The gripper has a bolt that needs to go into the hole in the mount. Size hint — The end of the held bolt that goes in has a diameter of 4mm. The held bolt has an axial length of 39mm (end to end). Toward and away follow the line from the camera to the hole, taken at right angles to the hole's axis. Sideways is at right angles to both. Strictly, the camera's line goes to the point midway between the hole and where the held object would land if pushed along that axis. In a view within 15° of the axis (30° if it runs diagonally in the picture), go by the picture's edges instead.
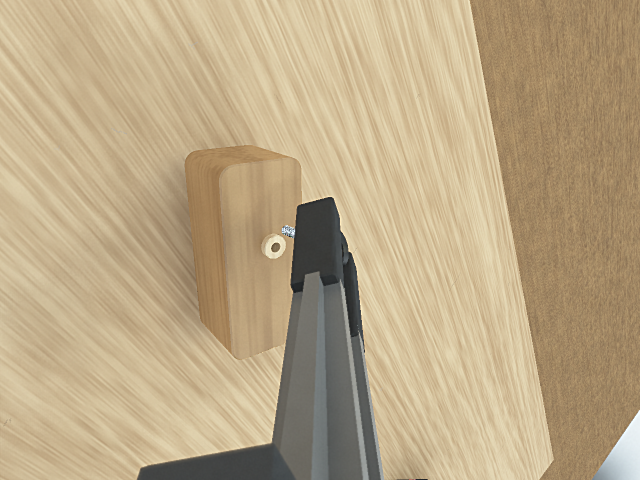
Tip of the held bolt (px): [285, 229]
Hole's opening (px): [275, 247]
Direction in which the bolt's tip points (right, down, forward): [-0.59, -0.22, 0.78]
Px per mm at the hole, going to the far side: 1.8
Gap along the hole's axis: 16.6 mm
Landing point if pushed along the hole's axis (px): [264, 219]
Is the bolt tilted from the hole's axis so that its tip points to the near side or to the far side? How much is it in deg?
Far side, 3.0°
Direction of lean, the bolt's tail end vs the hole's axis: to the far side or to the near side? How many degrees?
Near side, 3.0°
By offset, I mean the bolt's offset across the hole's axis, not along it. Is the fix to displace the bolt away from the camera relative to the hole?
Yes
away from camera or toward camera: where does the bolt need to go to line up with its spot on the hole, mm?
away from camera, 12.6 mm
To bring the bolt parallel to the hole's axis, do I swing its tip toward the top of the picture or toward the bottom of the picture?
Up
